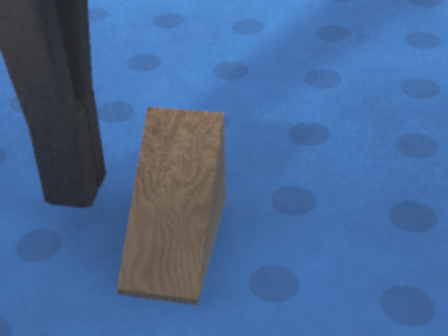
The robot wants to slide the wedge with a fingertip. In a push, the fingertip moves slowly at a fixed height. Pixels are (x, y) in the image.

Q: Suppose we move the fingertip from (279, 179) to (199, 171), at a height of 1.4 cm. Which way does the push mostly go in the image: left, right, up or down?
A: left

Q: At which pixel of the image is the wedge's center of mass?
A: (177, 200)

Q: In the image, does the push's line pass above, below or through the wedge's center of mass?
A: Above it

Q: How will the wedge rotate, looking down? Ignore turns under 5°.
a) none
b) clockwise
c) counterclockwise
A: c
